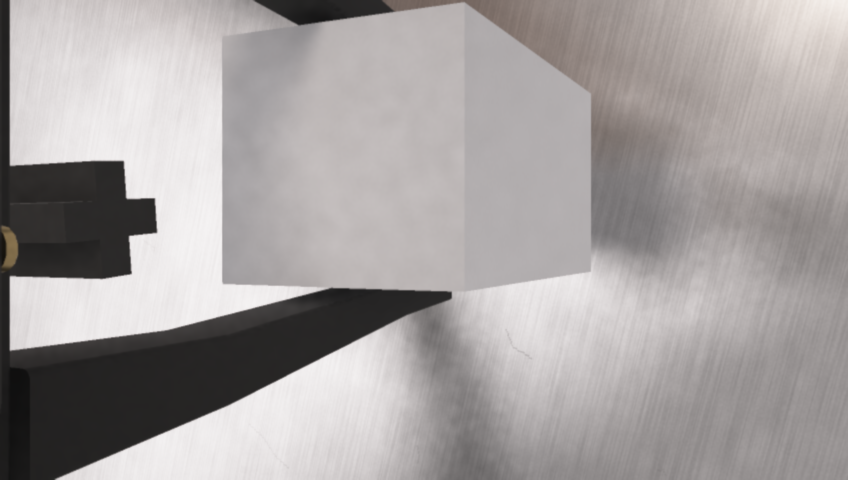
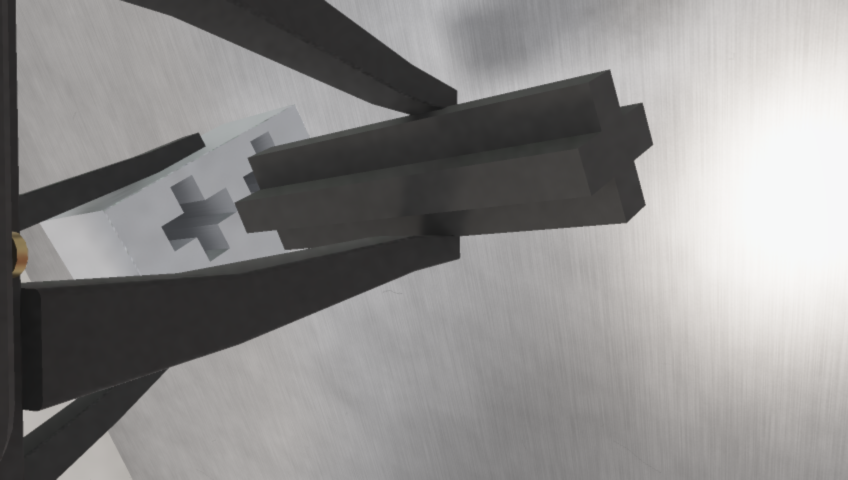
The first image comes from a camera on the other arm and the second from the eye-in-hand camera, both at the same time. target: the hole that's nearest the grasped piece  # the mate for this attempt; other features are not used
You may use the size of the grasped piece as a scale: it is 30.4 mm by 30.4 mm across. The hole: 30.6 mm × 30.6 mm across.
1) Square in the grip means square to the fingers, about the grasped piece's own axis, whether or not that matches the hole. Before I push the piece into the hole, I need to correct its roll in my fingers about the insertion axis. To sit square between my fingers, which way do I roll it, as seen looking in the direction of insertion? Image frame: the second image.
Clockwise
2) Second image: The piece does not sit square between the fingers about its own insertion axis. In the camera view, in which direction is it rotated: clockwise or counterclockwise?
Counterclockwise
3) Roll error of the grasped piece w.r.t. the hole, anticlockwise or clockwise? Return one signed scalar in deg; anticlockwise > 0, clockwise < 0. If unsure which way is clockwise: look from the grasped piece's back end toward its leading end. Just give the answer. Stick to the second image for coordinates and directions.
-5.1
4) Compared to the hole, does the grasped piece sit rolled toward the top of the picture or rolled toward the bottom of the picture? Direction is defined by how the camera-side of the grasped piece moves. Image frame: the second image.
Up
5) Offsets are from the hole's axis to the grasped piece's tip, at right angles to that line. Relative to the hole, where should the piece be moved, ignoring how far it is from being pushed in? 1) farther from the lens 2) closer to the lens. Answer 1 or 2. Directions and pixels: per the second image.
1
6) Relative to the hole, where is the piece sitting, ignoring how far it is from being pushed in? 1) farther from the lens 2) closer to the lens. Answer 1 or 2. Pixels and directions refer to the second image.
2
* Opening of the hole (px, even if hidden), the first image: (306, 195)
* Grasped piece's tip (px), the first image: (113, 219)
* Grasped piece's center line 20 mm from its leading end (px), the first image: (59, 219)
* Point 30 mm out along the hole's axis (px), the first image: (206, 198)
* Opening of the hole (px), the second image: (201, 218)
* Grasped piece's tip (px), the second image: (278, 198)
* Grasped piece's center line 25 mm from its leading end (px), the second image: (331, 190)
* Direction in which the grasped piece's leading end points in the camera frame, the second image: [-0.73, 0.06, 0.68]
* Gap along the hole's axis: 56 mm
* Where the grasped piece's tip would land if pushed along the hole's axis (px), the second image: (182, 213)
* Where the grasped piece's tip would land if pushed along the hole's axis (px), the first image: (292, 216)
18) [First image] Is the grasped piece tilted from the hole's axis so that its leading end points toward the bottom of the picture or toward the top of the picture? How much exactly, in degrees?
0.0°
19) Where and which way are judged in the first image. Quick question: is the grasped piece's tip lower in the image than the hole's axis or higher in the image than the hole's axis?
Lower
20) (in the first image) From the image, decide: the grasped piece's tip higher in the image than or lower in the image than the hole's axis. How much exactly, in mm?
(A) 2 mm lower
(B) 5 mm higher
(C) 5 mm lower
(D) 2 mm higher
C
